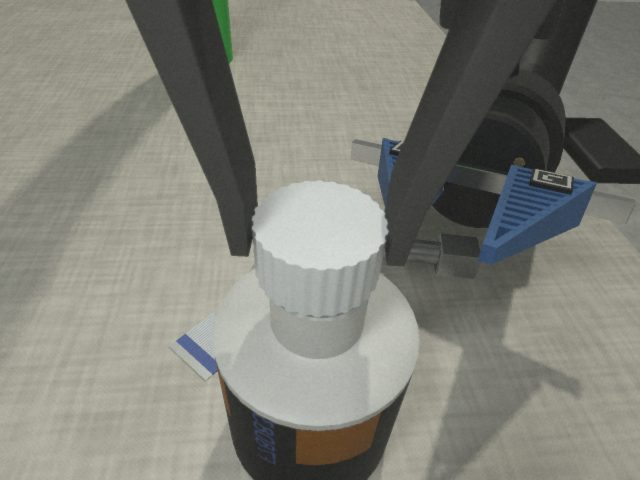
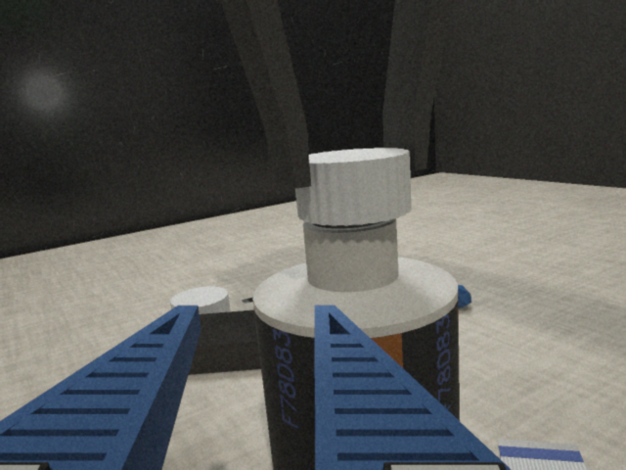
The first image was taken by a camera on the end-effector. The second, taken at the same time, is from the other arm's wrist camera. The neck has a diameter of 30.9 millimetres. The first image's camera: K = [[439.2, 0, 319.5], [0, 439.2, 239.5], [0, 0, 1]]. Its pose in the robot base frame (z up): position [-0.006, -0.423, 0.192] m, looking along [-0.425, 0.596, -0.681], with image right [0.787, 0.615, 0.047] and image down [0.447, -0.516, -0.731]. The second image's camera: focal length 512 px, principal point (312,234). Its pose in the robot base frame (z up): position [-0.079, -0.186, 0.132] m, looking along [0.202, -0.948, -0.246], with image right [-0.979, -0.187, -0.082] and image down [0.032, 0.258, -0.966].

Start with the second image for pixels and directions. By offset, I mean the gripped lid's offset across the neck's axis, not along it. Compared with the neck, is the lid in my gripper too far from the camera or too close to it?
It's too close to the camera.

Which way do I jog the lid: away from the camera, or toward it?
away

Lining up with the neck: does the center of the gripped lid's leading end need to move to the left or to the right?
left

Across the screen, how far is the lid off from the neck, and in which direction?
1.8 mm to the right

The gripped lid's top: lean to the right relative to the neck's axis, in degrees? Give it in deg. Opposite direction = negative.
0
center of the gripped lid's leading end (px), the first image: (317,267)
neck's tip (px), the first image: (320,277)
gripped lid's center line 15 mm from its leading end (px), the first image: (319,229)
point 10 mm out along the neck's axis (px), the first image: (321,254)
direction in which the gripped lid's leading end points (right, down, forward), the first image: [-0.05, 0.73, 0.68]
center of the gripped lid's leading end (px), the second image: (354,211)
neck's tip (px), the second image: (349,219)
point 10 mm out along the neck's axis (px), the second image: (347,189)
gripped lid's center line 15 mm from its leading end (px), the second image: (351,165)
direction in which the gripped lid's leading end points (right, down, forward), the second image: [0.08, 0.97, 0.25]
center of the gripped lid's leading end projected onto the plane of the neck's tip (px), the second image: (354,219)
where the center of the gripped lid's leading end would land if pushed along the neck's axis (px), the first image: (317,273)

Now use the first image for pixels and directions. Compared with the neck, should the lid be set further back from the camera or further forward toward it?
Further forward
